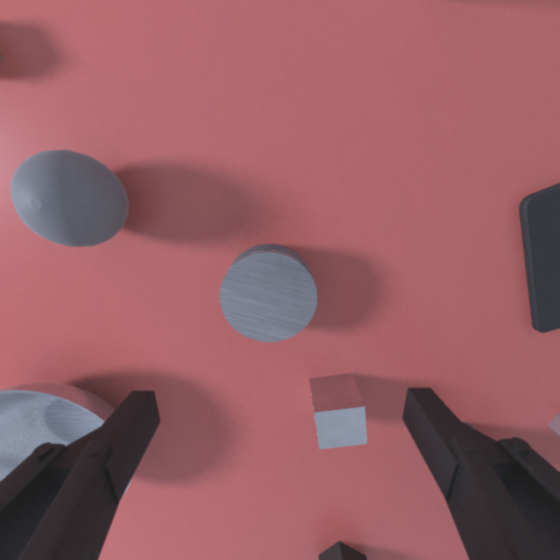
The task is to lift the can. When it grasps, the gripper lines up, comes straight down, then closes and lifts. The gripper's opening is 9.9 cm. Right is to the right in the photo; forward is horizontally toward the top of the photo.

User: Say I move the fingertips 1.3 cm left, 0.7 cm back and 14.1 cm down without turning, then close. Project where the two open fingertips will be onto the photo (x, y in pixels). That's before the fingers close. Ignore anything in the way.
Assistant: (210, 291) and (320, 290)

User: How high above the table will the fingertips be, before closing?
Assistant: 2.4 cm

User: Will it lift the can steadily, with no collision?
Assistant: Yes
